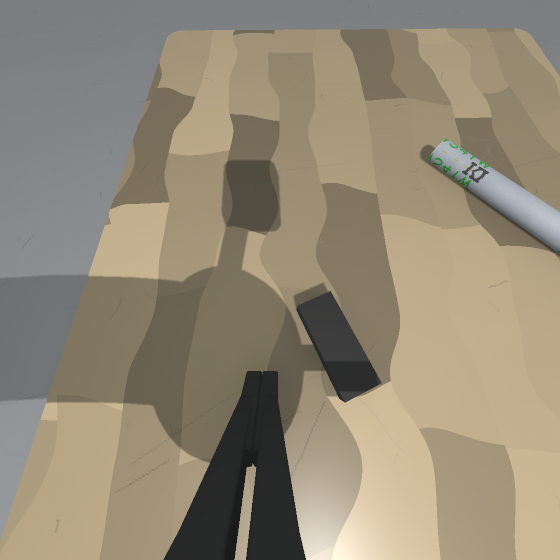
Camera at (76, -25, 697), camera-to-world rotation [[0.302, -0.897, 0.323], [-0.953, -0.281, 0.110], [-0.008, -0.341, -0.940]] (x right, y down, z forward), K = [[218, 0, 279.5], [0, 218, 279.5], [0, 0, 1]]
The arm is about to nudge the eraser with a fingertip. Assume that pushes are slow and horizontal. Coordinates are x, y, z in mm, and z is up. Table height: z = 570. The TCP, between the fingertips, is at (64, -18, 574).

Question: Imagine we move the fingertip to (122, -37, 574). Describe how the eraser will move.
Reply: It slides, and turns clockwise by about 40° (seen from above).

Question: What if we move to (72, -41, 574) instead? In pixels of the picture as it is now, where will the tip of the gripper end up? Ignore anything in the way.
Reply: (309, 376)

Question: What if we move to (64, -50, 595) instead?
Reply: (331, 408)

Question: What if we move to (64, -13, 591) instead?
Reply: (249, 377)

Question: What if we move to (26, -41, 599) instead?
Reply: (284, 525)

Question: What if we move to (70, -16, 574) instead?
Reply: (263, 365)
